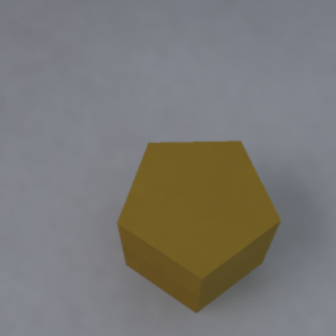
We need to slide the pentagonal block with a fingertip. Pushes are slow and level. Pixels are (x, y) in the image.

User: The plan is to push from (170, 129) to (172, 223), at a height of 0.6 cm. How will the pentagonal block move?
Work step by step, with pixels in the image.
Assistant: In the image, it goes mostly down.
The center of mass is at (195, 222). Projected to the push's height, it's at (193, 236).
The push's line passes left of the center of mass.
Pushing down, left of the center of mass, turns it counterclockwise.
Answer: It slides, and turns counterclockwise by about 25° (seen from above).
